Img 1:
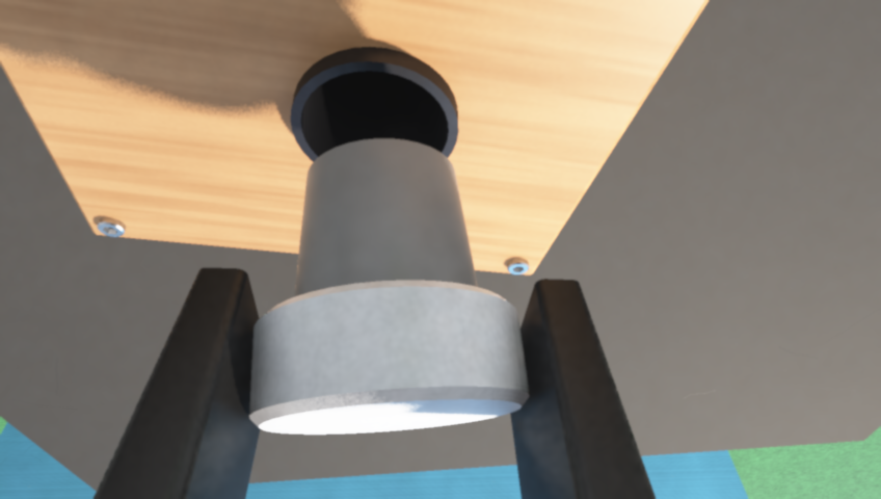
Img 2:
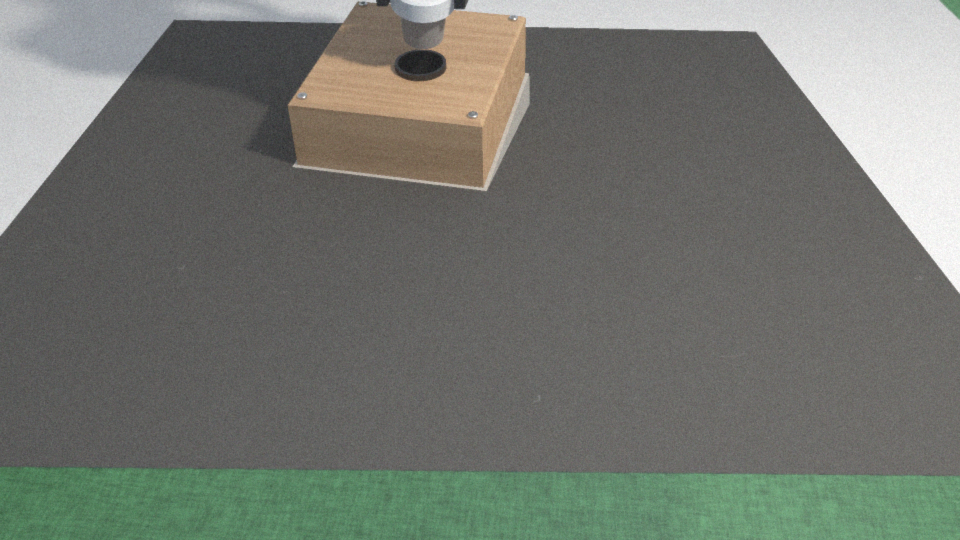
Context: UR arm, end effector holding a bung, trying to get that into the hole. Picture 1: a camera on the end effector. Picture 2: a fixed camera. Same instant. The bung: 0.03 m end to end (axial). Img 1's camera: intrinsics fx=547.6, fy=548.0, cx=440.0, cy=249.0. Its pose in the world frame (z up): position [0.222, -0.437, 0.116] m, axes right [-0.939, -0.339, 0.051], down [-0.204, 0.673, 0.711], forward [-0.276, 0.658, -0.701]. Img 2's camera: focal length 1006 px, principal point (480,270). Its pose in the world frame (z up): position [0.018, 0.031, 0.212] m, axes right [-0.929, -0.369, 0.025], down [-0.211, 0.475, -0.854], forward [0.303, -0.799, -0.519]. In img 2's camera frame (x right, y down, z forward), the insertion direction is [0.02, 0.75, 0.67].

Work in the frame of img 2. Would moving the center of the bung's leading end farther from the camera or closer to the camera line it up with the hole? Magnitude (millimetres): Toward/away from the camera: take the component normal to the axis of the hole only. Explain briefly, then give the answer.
Img 2: leading end at (423,35), hole at (420,62)
Img 1: leading end at (382,180), hole at (375,131)
Let g be the gap along the axis, d the offset away from img 2's camera, and s the offset to the right in img 2
s ≈ 2.1 mm
In img 2 it looks 12.4 mm out along the axis: 0.87 g + 0.5 d = 12.4
In img 1 it looks 6.3 mm out along the axis: 0.7 g - 0.7 d - 0.18 s = 6.3
Solving: g = 12.5 mm, d = 3.0 mm
Answer: Closer, 3.0 mm
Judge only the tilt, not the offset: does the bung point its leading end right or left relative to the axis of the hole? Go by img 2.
Left
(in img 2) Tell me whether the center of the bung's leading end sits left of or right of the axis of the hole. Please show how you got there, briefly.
Leading end at (423,35), hole at (420,62)
Gap along the axis ≈ 12.6 mm
Pushed straight in, it lands at (424,58)
Its miss has a component of 4.5 px right
Scale that way ≈ 2.08 px/mm
Offset = 4.5 / 2.08 = 2.2 mm
Answer: Right
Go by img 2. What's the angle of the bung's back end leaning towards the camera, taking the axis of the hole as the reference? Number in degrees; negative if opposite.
12
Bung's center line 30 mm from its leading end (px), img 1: (393,416)
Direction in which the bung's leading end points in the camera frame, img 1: [-0.08, -0.92, 0.38]
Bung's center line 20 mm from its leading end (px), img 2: (423,1)
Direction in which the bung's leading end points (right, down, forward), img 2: [-0.05, 0.60, 0.80]
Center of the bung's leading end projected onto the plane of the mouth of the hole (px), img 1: (386,114)
